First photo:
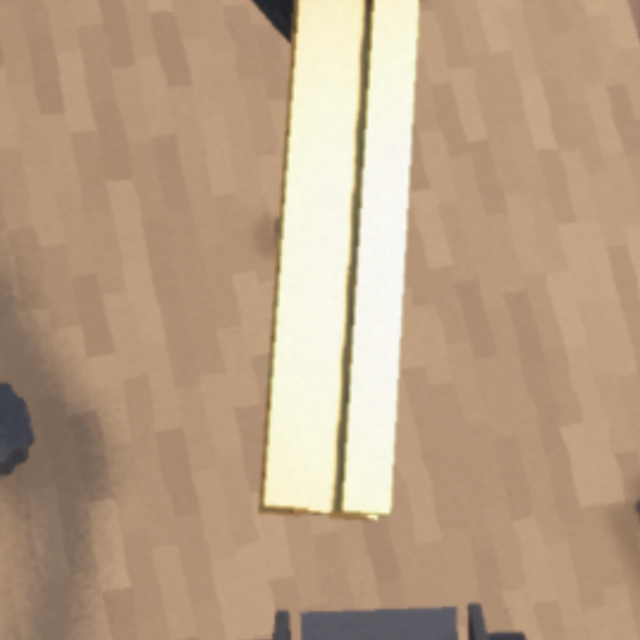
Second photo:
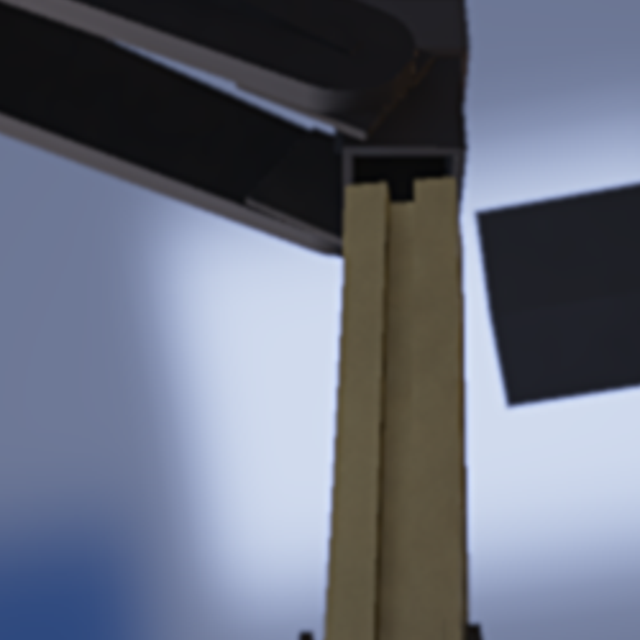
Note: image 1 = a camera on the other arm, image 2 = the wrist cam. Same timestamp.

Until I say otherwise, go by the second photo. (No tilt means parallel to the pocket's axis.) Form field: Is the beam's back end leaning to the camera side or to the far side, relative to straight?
The back end leans 5° to the far side.

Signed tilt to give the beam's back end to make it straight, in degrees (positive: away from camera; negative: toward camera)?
-5°

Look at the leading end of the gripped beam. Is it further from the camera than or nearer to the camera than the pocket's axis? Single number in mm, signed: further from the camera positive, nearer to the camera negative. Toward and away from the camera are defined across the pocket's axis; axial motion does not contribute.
-7

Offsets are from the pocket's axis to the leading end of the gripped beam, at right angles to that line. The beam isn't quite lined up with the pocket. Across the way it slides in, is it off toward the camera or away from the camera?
toward

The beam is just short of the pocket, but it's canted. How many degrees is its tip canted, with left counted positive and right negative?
-2°

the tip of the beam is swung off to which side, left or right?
right

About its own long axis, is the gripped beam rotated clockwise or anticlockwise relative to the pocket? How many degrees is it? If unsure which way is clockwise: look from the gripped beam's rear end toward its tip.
anticlockwise, 9°

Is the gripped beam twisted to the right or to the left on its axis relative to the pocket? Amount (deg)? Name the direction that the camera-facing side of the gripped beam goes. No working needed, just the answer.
left, 9°

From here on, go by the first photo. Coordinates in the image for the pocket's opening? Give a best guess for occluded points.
(378, 612)

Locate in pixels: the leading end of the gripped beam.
(320, 513)

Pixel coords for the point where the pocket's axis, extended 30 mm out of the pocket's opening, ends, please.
(370, 376)

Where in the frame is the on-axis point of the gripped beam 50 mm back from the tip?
(344, 133)

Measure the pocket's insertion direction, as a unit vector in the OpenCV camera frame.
[0.04, 0.99, -0.16]

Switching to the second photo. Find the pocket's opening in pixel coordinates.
(403, 195)

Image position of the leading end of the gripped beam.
(407, 219)

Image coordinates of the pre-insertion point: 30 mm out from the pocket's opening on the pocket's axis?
(409, 344)

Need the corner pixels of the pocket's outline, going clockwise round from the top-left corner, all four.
(352, 154), (457, 155), (450, 233), (352, 232)

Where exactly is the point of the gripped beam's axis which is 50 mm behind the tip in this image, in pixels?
(402, 534)

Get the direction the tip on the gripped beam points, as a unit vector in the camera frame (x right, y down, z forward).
[0.02, -0.86, 0.51]

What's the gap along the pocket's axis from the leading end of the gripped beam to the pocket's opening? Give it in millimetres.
13 mm

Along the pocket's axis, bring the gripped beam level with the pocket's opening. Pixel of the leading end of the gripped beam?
(404, 159)

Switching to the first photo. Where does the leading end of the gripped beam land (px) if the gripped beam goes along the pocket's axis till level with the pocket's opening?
(323, 614)

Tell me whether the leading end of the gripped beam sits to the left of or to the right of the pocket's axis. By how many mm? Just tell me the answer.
left, 7 mm

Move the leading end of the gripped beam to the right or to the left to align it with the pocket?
right

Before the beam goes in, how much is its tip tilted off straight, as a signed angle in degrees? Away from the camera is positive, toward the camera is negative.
+2°
